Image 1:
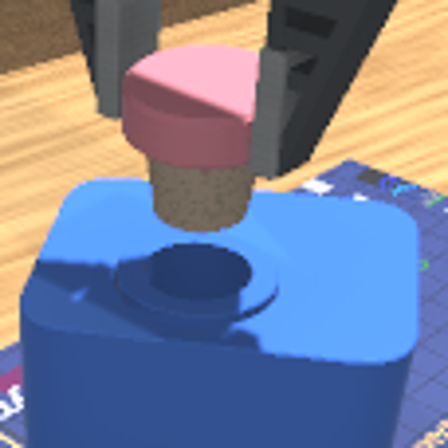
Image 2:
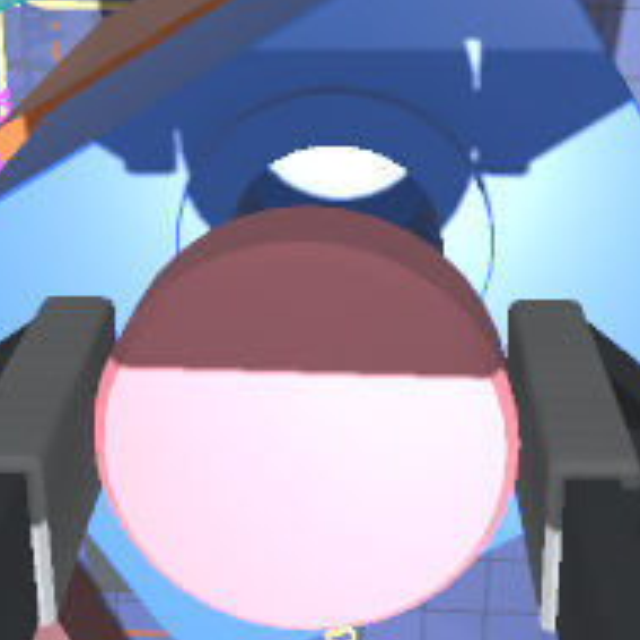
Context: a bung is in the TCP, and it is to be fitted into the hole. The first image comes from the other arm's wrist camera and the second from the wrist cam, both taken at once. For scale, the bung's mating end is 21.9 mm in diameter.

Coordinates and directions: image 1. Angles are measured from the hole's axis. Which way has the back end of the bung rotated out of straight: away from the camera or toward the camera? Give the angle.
Toward the camera, 3.8°
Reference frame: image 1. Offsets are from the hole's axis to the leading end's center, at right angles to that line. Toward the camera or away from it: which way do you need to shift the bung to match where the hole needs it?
Away
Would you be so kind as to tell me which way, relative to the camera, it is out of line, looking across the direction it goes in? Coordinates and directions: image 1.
Toward the camera
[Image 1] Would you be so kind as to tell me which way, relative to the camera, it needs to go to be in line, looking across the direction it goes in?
Away from the camera
